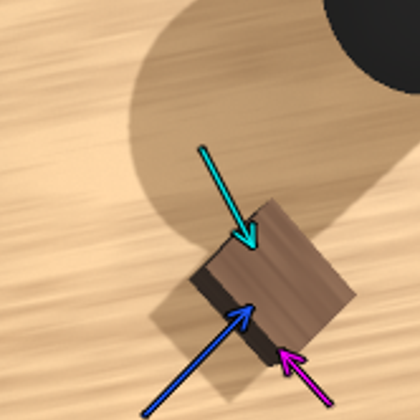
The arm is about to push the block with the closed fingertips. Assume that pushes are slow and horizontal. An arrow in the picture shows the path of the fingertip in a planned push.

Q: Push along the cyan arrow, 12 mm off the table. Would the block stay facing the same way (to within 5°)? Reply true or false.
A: true
